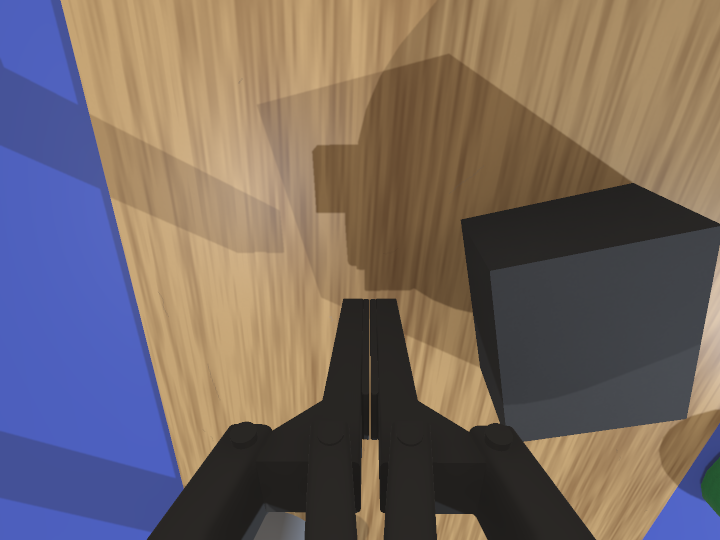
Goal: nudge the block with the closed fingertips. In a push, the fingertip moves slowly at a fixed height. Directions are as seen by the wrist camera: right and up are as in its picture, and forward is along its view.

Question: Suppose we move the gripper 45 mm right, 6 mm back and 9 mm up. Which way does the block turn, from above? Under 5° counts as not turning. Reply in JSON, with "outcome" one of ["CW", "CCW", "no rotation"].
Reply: {"outcome": "CW"}

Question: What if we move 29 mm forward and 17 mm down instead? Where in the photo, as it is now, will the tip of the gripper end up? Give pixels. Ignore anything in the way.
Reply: (367, 355)

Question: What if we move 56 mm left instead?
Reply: (177, 319)

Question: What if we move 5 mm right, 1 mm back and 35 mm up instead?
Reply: (387, 197)
